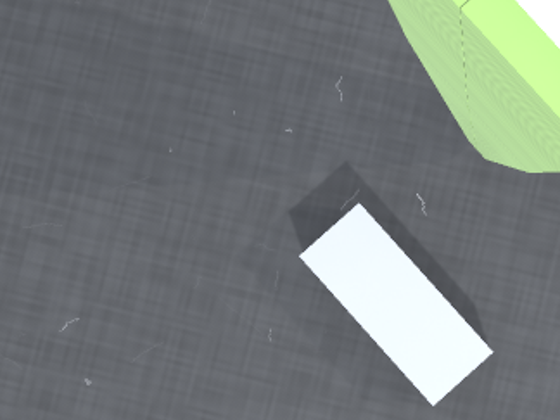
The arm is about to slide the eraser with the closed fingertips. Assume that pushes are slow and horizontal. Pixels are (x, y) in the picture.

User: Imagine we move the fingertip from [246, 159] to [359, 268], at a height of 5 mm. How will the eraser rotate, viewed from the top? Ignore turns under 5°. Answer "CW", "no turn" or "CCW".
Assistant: no turn
